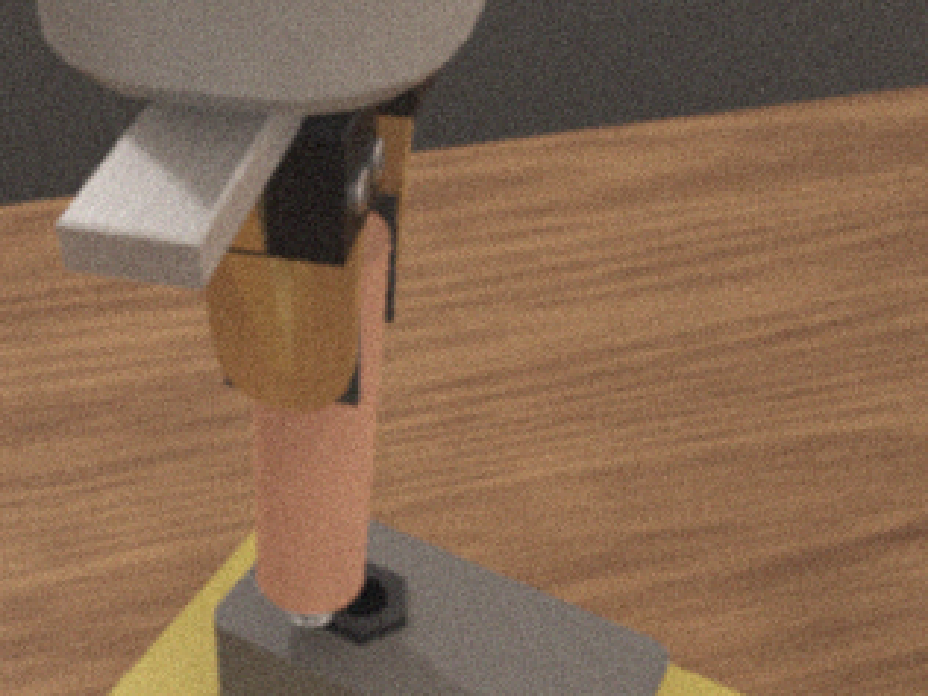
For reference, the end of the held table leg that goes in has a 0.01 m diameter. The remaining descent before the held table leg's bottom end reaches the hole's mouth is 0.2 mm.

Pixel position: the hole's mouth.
(360, 595)

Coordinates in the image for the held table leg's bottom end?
(309, 610)

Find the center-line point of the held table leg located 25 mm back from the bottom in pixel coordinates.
(311, 523)

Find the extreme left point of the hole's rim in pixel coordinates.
(333, 594)

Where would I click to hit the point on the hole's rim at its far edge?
(361, 575)

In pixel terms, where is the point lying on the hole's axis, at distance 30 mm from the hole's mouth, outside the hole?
(368, 489)

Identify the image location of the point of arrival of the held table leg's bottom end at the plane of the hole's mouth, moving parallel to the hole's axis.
(309, 611)

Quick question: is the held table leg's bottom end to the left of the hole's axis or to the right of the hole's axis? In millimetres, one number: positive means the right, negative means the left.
-11

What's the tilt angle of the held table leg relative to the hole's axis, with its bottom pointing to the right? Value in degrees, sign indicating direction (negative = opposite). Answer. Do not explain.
0

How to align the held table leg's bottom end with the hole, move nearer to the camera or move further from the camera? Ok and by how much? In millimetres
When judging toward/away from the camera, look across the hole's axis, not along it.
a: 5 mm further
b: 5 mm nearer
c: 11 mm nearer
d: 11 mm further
a

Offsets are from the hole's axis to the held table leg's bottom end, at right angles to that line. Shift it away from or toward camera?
Away

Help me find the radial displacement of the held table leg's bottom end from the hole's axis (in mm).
12
